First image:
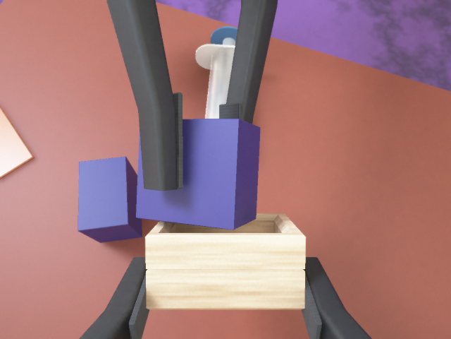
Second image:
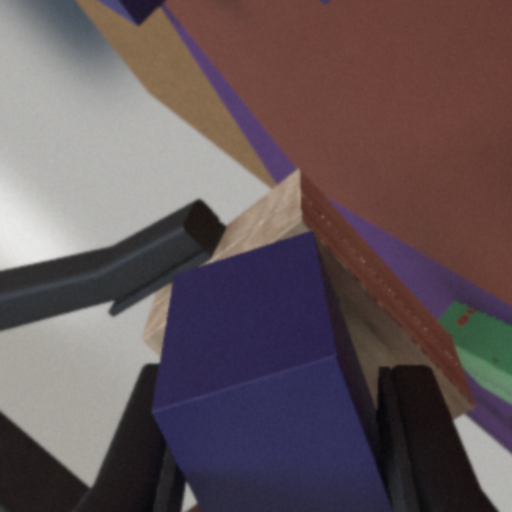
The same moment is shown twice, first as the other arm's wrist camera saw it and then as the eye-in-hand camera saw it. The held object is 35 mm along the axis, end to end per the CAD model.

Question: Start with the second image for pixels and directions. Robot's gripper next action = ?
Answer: Tilt the held object's rear end 3° to the left, pivoting on its leading end. Roll it 22° anticlockwise, as seen from its rear end. Move the held object 6 mm to the right and 8 mm away from the viewer. Then slide it straight in.

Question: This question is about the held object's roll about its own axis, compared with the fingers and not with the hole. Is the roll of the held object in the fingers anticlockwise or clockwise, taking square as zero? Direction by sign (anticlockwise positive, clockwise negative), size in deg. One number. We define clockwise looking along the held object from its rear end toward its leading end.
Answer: 18
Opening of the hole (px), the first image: (225,222)
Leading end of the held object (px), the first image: (198,218)
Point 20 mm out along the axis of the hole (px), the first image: (225,167)
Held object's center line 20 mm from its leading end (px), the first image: (200,164)
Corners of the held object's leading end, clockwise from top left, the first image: (135,218), (171,210), (256,219), (233,230)
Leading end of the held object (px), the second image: (277,340)
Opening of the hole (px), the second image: (310,374)
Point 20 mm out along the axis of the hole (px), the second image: (314,453)
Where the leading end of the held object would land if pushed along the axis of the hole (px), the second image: (277,336)
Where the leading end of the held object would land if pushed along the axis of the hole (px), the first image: (198,222)

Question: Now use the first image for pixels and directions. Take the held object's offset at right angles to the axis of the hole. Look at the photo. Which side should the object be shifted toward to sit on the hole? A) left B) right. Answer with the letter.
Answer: B

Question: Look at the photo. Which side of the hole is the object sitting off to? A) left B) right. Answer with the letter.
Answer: A

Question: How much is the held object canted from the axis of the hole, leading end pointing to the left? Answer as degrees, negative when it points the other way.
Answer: 3

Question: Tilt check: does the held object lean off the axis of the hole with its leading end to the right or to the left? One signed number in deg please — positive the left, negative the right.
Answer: 3
